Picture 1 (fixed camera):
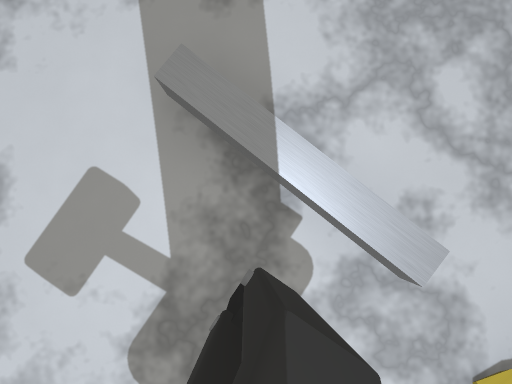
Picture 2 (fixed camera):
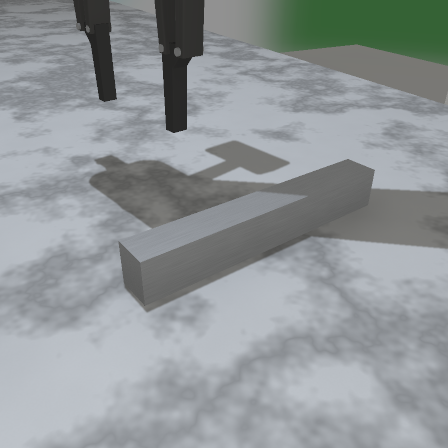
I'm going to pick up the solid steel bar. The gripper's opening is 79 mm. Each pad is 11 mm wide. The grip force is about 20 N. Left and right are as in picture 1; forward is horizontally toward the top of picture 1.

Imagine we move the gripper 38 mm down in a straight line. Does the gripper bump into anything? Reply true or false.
false
